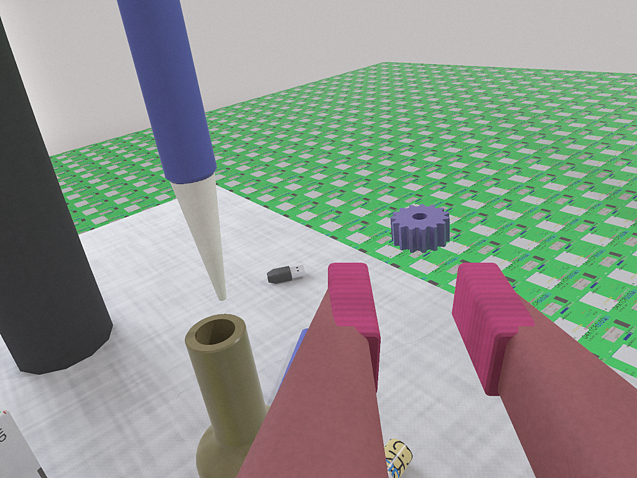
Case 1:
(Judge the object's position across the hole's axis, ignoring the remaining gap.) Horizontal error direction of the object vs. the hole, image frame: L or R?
R
